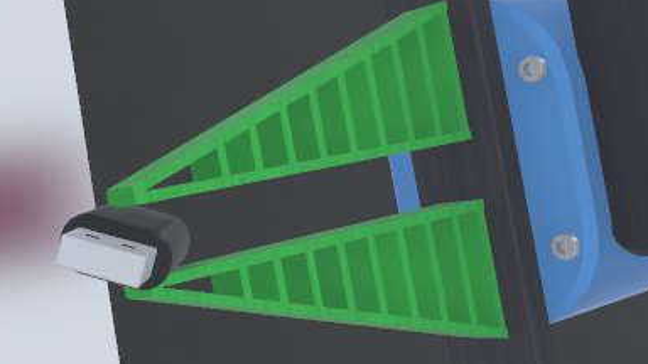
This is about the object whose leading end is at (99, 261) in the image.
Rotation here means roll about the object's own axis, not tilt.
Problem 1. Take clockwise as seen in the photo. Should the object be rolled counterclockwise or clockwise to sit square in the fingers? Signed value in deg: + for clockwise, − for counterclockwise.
-24.8

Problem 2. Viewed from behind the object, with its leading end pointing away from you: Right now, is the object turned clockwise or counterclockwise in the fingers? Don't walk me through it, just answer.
Counterclockwise
